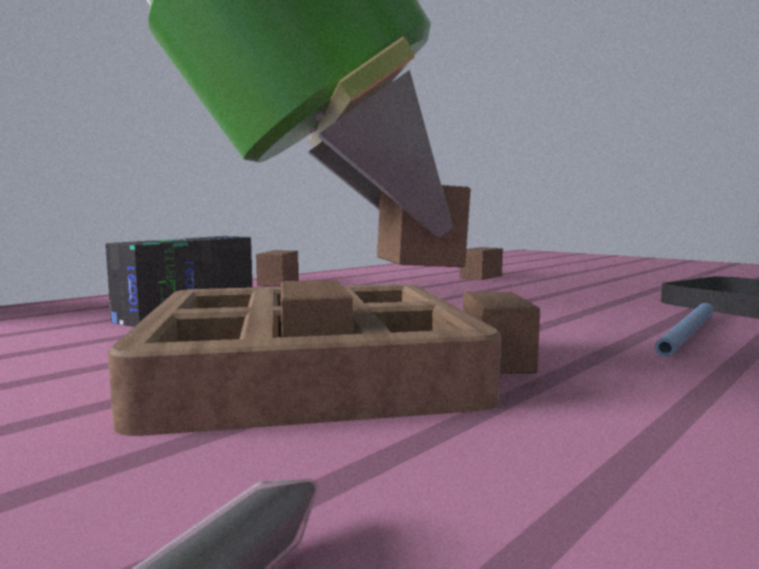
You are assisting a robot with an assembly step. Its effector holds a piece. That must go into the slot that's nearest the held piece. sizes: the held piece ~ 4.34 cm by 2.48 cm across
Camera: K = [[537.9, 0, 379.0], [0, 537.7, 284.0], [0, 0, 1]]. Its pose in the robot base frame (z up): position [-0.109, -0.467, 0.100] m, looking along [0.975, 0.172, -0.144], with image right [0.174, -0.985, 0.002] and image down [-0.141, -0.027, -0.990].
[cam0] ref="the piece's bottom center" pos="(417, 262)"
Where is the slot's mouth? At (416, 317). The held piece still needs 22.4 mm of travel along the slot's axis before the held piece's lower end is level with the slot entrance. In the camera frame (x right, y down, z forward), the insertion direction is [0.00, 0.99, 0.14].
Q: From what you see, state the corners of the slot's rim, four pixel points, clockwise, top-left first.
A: (372, 307), (432, 305), (468, 328), (395, 331)

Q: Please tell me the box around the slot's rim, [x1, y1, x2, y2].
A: [372, 305, 468, 331]

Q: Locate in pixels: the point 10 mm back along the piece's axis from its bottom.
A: (418, 237)

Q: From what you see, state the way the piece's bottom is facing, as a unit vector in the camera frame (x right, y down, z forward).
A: [-0.05, 0.99, 0.10]

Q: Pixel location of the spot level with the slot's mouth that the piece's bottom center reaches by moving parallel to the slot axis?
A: (416, 317)

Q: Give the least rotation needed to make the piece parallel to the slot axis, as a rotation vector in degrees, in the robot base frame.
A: [-3, -3, 0]

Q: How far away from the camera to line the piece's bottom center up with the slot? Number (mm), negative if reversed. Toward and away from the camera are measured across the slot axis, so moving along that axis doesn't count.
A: 0.8

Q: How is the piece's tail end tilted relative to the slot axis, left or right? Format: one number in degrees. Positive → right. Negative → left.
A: 2.9

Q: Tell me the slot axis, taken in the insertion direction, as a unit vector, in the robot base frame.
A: [0.00, 0.00, -1.00]

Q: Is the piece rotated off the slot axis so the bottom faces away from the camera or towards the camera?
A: towards

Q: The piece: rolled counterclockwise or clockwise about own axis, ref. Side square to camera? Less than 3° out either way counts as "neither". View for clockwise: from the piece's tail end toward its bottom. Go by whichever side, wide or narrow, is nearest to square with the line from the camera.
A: counterclockwise

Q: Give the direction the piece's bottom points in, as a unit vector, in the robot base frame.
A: [-0.05, 0.04, -1.00]

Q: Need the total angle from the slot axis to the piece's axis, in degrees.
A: 3.9°
